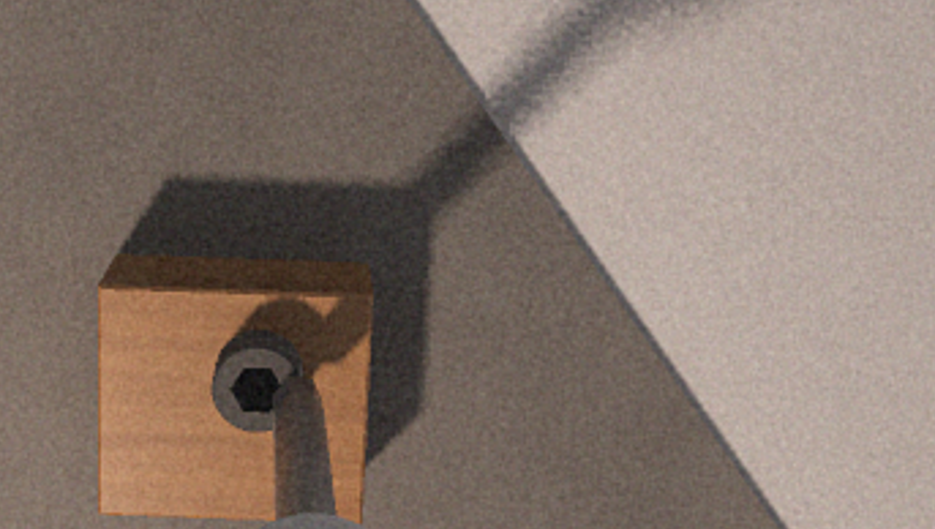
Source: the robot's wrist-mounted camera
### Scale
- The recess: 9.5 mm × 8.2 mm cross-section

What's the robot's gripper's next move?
Swing the held driver's back end 2.2 degrees left, pivoting on its tip. Twist it 5.7 degrees counterclockwise, as seen from its back end. Move the held driver 7.2 mm left and 0.6 mm toward the camera. Then slide it straight in.
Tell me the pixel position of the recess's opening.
[257, 390]
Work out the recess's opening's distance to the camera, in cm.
25.5 cm
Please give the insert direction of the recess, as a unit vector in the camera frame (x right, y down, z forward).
[0.00, -0.23, 0.97]
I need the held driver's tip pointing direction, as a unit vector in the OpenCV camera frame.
[-0.04, -0.25, 0.97]
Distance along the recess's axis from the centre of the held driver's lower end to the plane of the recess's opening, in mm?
0.3 mm
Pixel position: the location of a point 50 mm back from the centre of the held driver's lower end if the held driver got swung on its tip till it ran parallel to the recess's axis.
[293, 510]
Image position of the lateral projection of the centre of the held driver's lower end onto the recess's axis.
[256, 390]
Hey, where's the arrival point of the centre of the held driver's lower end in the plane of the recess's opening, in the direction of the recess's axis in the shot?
[297, 396]
